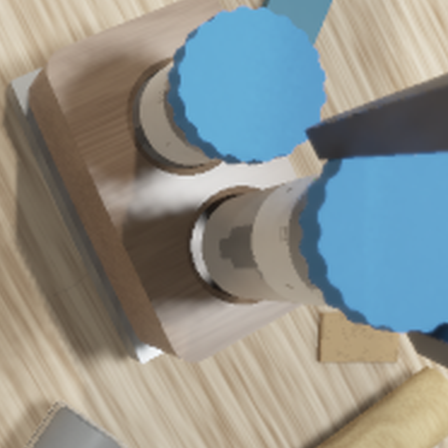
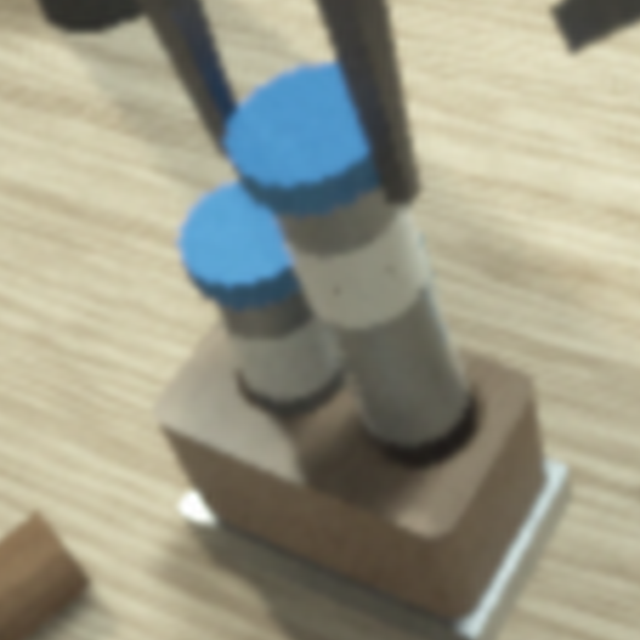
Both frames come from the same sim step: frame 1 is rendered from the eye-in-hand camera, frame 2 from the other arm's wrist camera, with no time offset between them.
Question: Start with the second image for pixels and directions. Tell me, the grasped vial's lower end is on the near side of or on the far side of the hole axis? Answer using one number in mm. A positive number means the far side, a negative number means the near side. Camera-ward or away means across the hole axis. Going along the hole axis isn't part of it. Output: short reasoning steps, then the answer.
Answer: The second image: tip at (414, 399), hole at (422, 415)
The first image: tip at (250, 246), hole at (243, 245)
Let g be the gap along the axis, d the offset away from the second image's camera, and s the offset to the right in the second image
s ≈ -0.7 mm
In the second image it looks 4.0 mm out along the axis: 0.59 g + 0.81 d = 4.0
In the first image it looks 0.4 mm across the axis (down is positive): -0.92 d + 0.38 s = 0.4
Solving: g = 7.8 mm, d = -0.7 mm
Answer: -0.7
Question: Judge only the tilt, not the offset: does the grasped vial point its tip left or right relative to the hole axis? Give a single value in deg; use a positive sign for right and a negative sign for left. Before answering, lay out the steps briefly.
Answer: Tip at (414, 399)
50 mm back along its center line: (361, 263)
If it were straight, that would be at (378, 258)
The difference has a component of 17.2 px left
At about 4.77 px/mm, that's 17.2 / 4.77 = 3.6 mm
Its tail end leans asin(3.6 / 50) = 4° that way, so its tip points right
Answer: 4
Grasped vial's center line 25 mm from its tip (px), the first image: (281, 243)
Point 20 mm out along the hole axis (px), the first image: (271, 245)
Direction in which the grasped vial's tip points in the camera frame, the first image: [-0.40, 0.07, 0.91]
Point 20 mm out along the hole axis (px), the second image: (408, 364)
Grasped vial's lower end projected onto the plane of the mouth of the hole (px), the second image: (420, 418)
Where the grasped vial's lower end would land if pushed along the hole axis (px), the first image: (240, 246)
